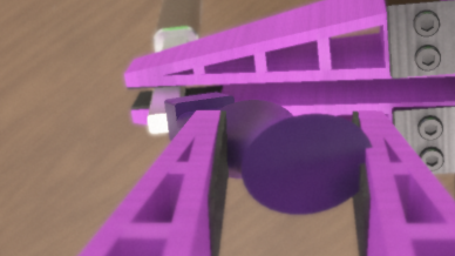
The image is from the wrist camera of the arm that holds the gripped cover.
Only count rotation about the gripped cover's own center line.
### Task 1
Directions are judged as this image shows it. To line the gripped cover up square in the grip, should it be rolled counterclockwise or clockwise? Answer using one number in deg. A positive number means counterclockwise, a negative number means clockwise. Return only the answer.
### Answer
-7
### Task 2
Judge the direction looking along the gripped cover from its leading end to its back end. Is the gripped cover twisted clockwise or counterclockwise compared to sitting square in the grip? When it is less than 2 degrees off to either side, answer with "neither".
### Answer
clockwise
